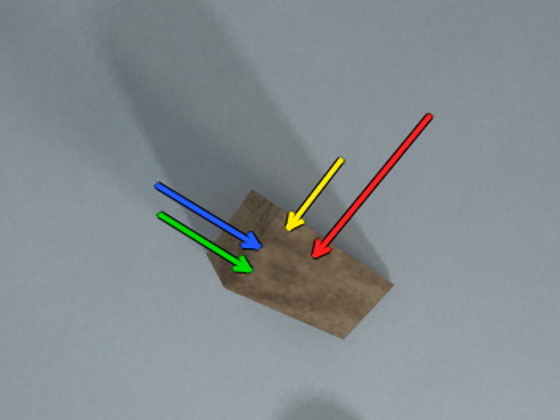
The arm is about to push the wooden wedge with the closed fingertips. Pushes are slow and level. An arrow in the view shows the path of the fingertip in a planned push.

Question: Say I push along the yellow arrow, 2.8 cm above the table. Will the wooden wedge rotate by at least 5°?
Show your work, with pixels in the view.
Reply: The push goes from (340, 160) to (289, 227).
In the view, it goes mostly down.
The center of mass is at (290, 265). Projected to the push's height, it's at (306, 282).
The push's line passes left of the center of mass.
Pushing down, left of the center of mass, turns it counterclockwise.
Answer: Yes
